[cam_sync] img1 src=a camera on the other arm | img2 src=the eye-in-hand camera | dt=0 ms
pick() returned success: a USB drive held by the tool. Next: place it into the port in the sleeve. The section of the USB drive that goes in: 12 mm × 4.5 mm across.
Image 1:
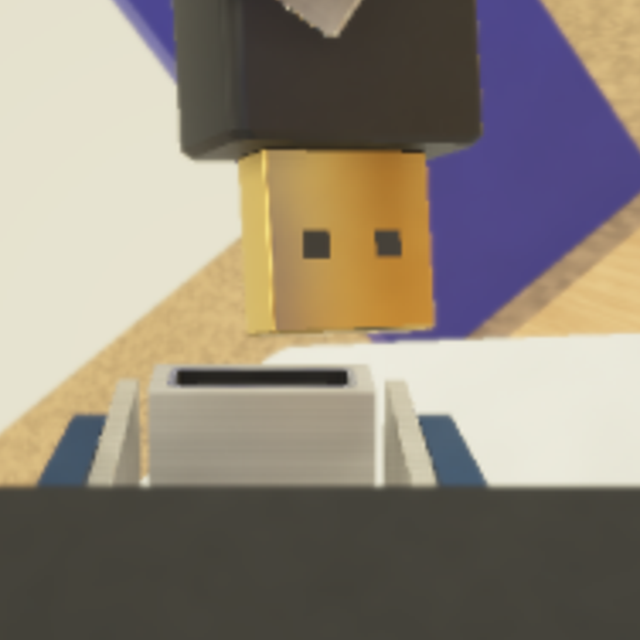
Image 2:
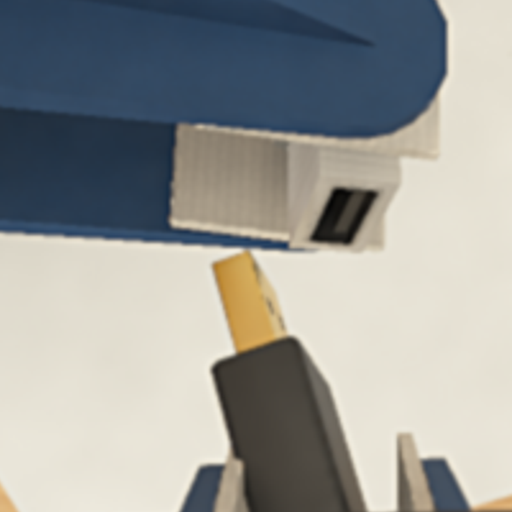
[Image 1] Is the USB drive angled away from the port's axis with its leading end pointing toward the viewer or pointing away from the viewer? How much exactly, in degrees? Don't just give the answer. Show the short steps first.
If it were straight, the USB drive would be seen about 78° from end-on
It's seen about 92° from end-on
Its rear end leans 92 - 78 = 14° away from the viewer, so its leading end points toward the viewer
So: toward, 14°
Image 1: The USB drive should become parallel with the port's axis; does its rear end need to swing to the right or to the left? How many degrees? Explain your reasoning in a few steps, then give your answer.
Leading end at [341, 333]
10 mm back along its center line: [333, 182]
If it were straight, that would be at [343, 182]
The difference has a component of 8.6 px to the left
At about 15.23 px/mm, that's 8.6 / 15.23 = 0.6 mm
Its rear end leans asin(0.6 / 10) = 3° that way, so its leading end points to the right
So: right, 3°
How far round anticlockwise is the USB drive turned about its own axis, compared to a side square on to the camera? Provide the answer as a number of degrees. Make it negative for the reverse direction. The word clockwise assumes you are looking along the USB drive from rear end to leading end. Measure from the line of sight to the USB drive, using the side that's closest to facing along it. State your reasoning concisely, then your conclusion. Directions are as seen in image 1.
Across its leading end, its midline runs from [259, 336] to [419, 330]
Square to the camera, that would run from [251, 337] to [431, 328]
So it's rolled about 28° anticlockwise
So: 28
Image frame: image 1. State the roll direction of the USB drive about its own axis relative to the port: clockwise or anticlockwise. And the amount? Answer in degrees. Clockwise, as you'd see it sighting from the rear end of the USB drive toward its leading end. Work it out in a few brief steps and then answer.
Across its leading end, its midline runs from [259, 336] to [419, 330]
Matched to the port, that would run from [251, 337] to [431, 328]
So it's rolled about 25° anticlockwise
So: anticlockwise, 25°
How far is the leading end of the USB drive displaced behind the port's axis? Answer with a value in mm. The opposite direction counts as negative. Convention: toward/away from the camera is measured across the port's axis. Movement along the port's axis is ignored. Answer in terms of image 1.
-10.0
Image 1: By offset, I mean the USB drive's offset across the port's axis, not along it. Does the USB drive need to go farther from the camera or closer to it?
Farther from the camera, by 10.0 mm.
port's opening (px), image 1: [262, 377]
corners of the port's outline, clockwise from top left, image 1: [177, 369], [346, 369], [350, 386], [174, 386]
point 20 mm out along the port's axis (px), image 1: [262, 102]
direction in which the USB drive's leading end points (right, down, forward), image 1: [0.05, 1.00, 0.00]
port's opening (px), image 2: [342, 217]
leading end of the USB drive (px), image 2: [243, 276]
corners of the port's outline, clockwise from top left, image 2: [333, 185], [380, 190], [351, 245], [307, 241]
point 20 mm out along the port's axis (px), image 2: [348, 386]
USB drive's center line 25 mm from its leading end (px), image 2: [304, 485]
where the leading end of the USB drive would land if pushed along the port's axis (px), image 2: [243, 231]
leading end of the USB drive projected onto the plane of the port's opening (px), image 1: [340, 414]
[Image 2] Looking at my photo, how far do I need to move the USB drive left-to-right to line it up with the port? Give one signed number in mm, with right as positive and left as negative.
+11.0 mm
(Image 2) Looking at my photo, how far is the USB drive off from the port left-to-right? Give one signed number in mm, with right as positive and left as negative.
-11.0 mm
